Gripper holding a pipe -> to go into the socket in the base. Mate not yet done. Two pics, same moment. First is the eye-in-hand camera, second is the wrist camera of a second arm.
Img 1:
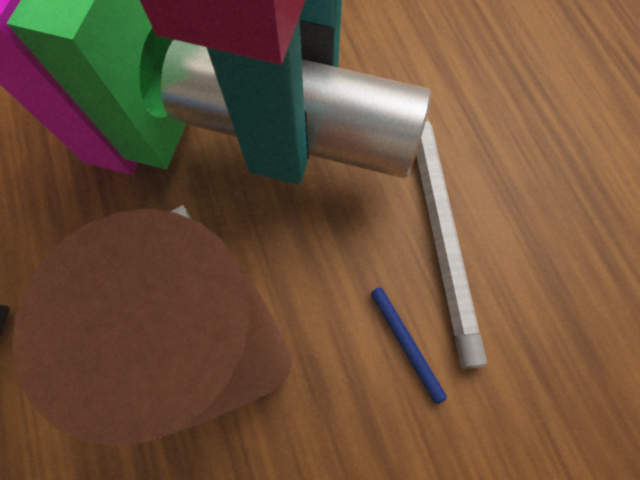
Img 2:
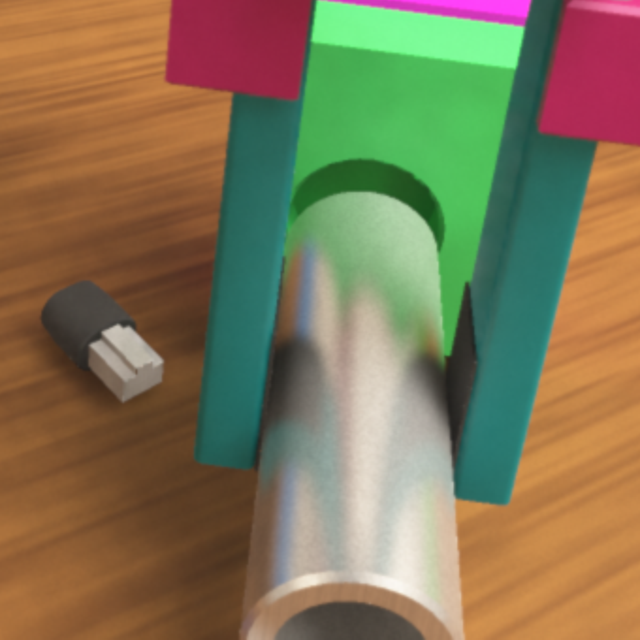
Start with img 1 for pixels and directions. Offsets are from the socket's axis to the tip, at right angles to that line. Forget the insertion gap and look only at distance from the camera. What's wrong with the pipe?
Too far from the camera.

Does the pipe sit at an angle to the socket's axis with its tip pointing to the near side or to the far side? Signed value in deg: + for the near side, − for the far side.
0

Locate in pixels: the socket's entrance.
(165, 70)

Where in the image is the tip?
(182, 78)

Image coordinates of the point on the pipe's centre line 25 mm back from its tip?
(239, 92)

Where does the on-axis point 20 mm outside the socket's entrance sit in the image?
(210, 81)

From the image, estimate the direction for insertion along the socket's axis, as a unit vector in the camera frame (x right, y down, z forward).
[-0.96, -0.26, 0.08]

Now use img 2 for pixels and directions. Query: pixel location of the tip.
(360, 255)

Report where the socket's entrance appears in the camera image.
(362, 227)

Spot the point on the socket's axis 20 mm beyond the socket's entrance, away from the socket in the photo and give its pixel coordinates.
(361, 282)

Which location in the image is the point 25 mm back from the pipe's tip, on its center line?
(358, 329)

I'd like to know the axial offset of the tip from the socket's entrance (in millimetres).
6.9

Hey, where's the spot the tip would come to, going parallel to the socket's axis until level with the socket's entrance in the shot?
(361, 237)

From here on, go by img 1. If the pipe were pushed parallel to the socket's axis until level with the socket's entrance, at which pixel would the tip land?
(167, 75)
